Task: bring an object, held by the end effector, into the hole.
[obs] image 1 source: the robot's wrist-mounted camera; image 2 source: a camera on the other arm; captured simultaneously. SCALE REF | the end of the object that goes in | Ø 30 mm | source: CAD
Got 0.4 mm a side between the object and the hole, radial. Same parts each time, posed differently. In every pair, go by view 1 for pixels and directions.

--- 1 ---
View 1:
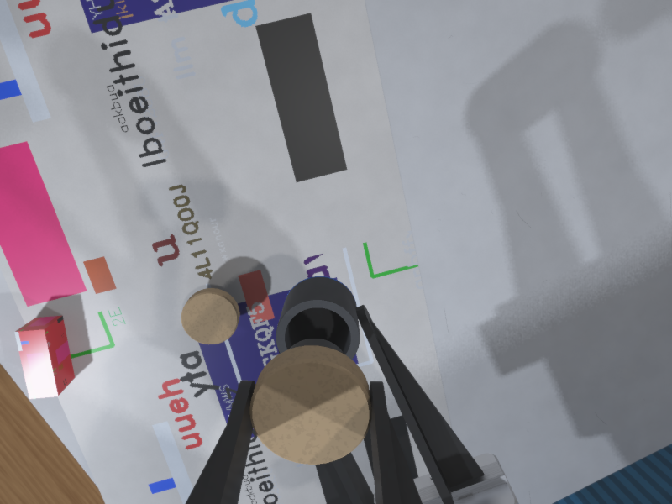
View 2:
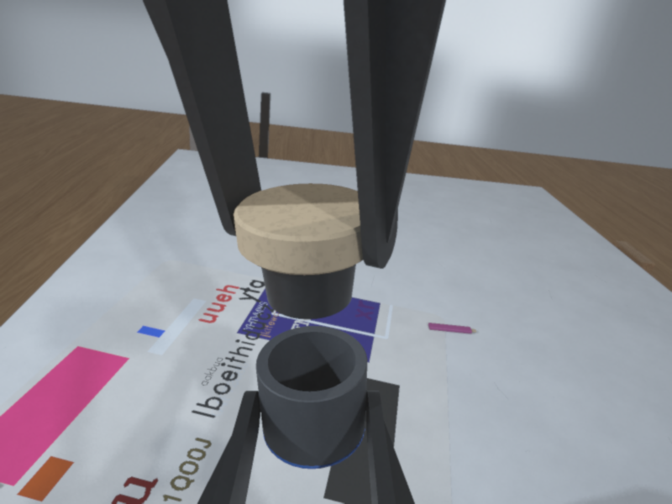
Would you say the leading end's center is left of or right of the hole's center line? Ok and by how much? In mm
0 mm

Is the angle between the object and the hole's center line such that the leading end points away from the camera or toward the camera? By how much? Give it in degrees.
0 deg

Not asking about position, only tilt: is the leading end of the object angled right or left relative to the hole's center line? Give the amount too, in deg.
0 deg

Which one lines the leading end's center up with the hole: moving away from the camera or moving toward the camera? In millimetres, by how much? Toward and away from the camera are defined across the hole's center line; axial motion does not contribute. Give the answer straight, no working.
0 mm

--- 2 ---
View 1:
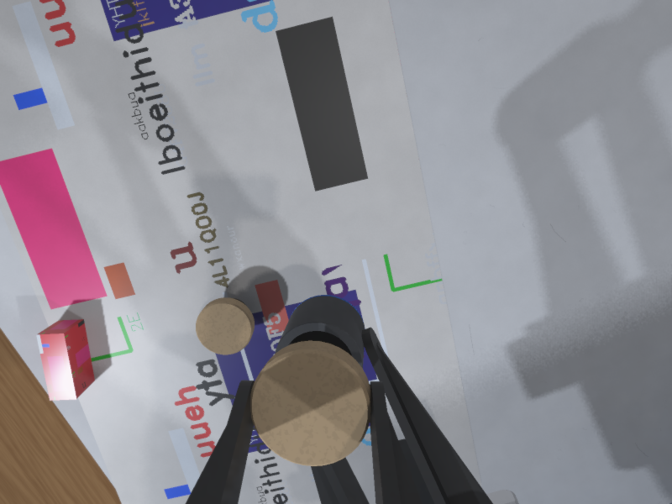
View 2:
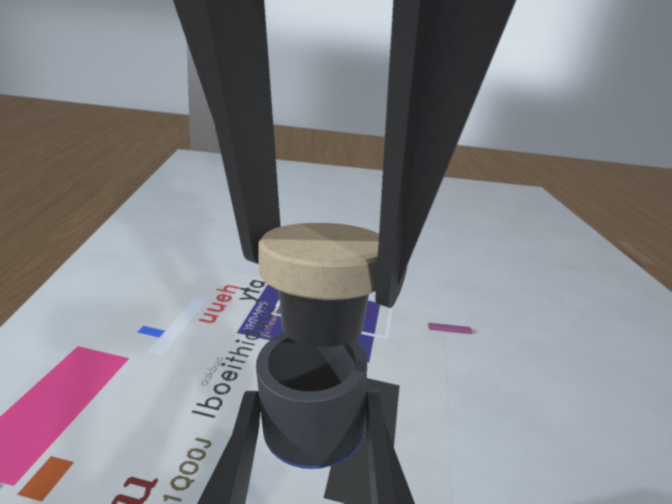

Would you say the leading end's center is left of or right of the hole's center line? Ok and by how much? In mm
Right, 3 mm

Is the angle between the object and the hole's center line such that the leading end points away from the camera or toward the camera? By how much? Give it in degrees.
Away, 9 deg

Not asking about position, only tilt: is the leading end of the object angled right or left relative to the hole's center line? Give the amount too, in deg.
Right, 3 deg

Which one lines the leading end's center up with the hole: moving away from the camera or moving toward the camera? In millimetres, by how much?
Away, 3 mm

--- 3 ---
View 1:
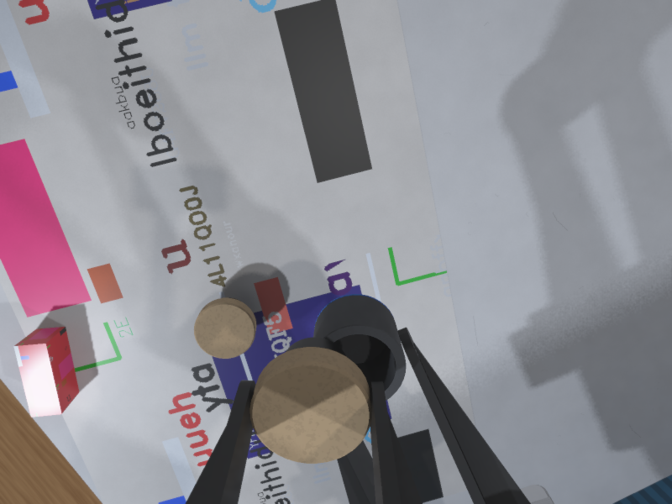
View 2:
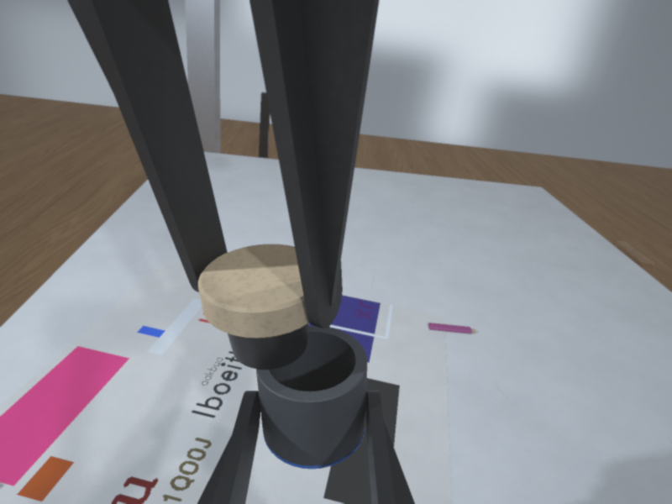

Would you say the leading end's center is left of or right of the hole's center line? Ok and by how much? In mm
Left, 18 mm

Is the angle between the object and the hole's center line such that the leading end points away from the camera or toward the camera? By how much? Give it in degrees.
Toward, 1 deg

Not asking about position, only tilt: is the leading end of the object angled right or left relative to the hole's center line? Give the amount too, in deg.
0 deg

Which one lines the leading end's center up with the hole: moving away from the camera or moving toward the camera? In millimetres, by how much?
Away, 1 mm

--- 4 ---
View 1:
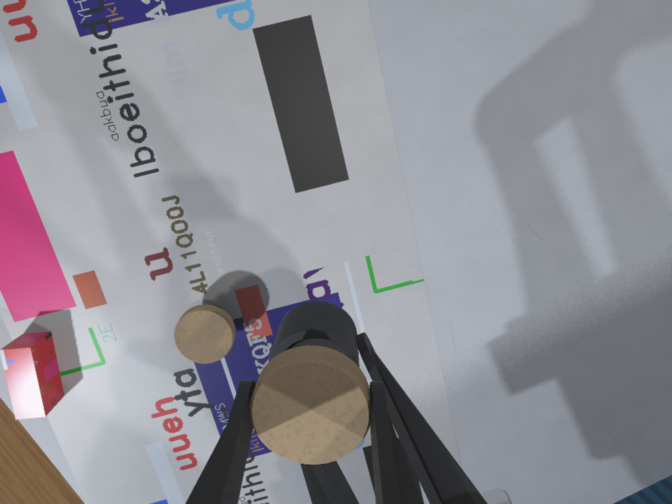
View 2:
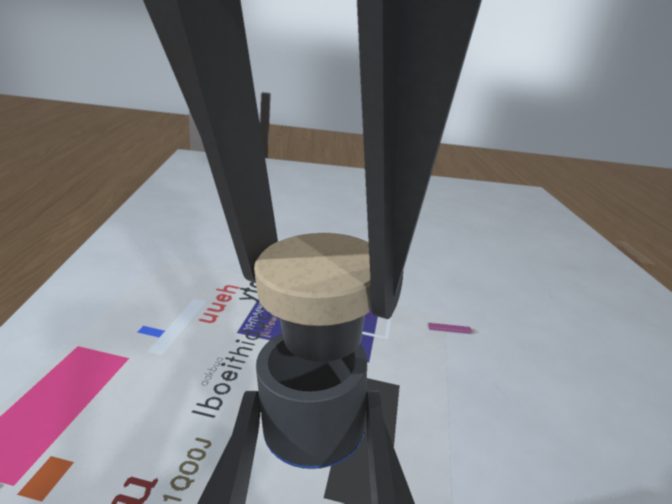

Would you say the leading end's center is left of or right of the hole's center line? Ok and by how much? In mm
Right, 1 mm

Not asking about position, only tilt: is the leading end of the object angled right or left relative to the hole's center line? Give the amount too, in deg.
Right, 1 deg

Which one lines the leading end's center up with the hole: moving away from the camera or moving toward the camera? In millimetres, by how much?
Away, 6 mm

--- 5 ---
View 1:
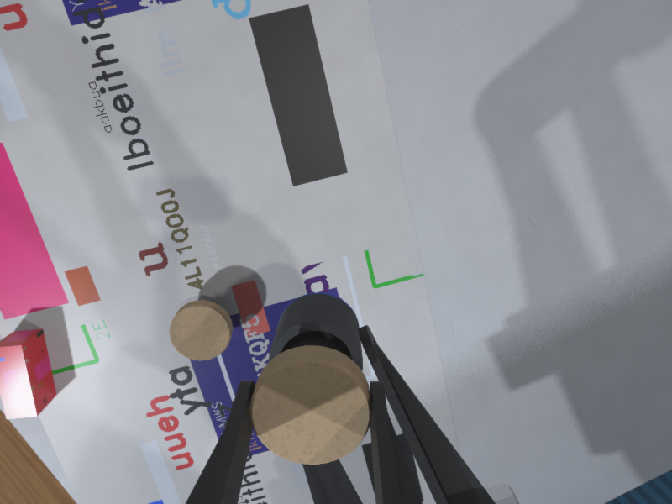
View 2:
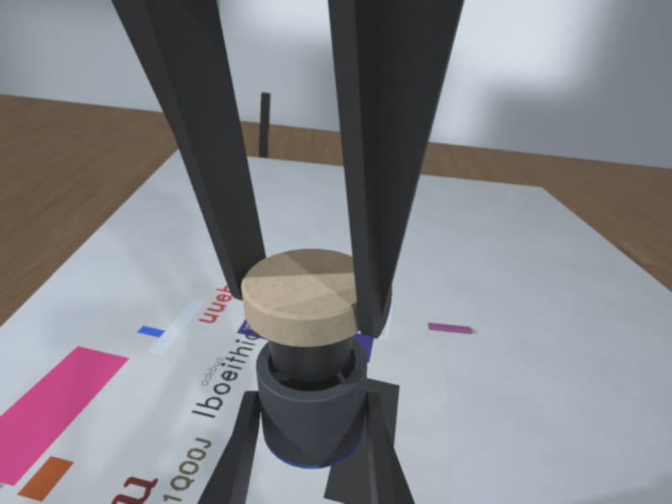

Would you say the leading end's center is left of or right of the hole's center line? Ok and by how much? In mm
0 mm

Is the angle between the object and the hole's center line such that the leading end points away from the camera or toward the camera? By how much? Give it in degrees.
0 deg

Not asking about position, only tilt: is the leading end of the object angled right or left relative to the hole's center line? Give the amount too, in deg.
0 deg

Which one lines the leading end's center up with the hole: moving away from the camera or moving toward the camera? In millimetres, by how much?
0 mm

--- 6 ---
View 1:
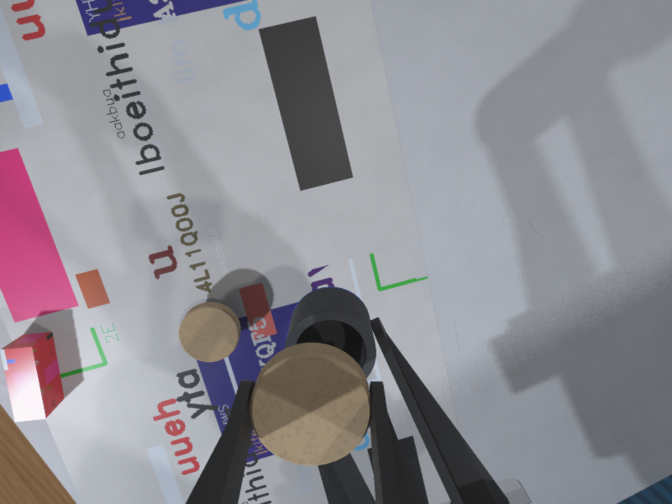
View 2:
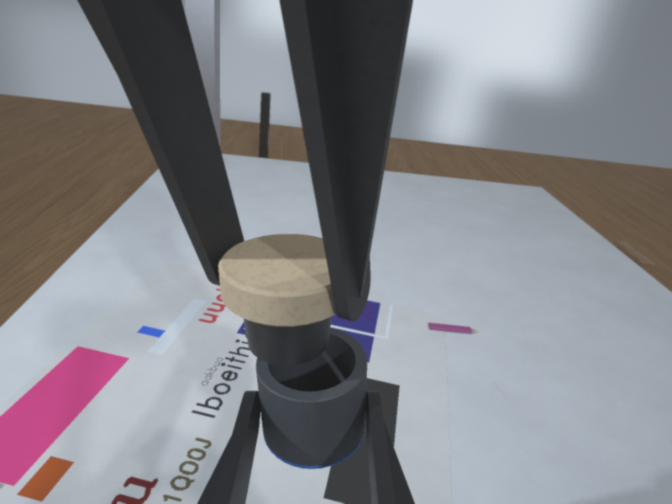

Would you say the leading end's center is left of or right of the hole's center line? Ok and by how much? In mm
Left, 7 mm

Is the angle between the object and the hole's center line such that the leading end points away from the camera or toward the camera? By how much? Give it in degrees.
Away, 3 deg

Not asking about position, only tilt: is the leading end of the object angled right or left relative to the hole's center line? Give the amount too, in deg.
Left, 1 deg

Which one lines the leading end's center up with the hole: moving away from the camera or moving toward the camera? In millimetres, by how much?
Toward, 4 mm
